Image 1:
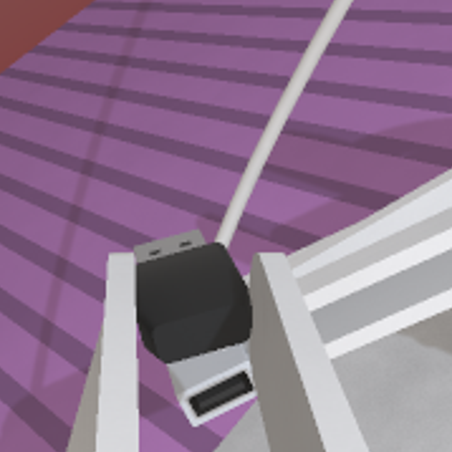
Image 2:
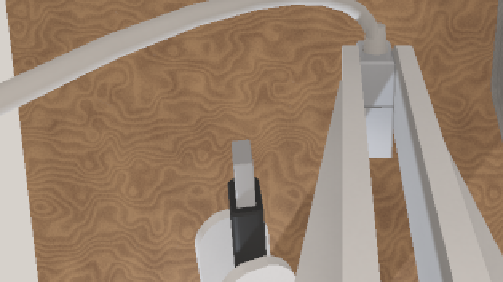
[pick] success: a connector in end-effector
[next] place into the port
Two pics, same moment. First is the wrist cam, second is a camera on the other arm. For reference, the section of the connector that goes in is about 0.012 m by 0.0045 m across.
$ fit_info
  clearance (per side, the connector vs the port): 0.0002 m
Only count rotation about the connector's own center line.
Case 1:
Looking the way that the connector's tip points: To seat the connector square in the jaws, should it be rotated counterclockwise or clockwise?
clockwise

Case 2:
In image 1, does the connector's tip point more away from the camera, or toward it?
away

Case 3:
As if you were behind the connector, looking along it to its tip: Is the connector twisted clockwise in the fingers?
no

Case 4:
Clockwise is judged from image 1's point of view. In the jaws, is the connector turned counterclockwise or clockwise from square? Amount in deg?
counterclockwise, 14.1°

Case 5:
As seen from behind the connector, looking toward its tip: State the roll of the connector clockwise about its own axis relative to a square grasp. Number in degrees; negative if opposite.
-14.1
